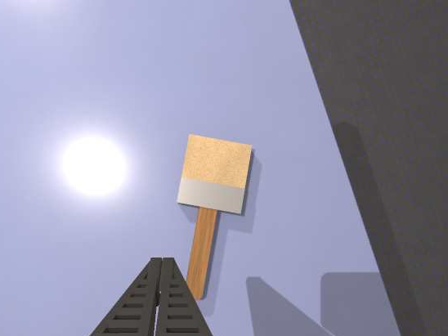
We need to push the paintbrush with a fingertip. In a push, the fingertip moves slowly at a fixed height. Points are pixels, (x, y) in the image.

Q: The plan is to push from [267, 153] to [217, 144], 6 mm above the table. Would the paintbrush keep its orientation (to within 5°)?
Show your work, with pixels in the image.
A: In the image, it goes mostly left.
The center of mass is at [209, 199].
The push's line passes above the center of mass.
Pushing left, above the center of mass, turns it counterclockwise.
Answer: No.
